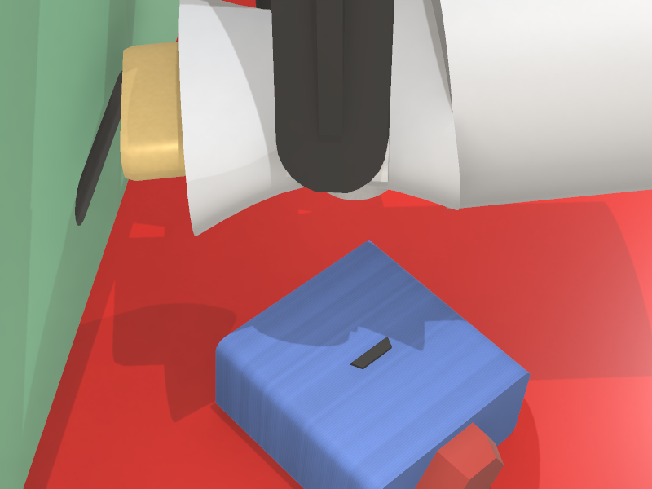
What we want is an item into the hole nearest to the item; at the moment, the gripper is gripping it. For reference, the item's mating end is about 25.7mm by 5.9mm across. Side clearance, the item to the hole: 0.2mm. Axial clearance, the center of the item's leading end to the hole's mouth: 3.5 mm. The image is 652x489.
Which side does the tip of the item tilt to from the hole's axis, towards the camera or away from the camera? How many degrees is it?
towards, 5°
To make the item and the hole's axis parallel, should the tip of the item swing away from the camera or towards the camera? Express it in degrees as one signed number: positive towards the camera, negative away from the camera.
-5
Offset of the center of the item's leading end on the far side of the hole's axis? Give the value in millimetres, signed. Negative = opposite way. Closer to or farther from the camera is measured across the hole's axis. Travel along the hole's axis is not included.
-5
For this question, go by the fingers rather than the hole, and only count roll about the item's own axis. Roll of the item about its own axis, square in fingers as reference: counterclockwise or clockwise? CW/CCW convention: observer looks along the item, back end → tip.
counterclockwise
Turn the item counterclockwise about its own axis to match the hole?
yes
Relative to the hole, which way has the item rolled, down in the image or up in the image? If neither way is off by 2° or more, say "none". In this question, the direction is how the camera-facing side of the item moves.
up
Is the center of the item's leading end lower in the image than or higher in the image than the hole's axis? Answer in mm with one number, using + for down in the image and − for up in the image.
-5
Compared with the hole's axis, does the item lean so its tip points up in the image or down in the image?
down
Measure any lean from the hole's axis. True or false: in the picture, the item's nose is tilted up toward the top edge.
False
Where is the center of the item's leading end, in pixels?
[124, 112]
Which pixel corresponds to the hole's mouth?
[101, 145]
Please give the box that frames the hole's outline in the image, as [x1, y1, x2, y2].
[76, 69, 124, 226]
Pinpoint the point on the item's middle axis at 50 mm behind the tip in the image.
[485, 76]
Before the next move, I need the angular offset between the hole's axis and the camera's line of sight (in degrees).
77°
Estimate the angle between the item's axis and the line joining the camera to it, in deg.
83°
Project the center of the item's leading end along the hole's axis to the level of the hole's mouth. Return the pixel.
[99, 108]
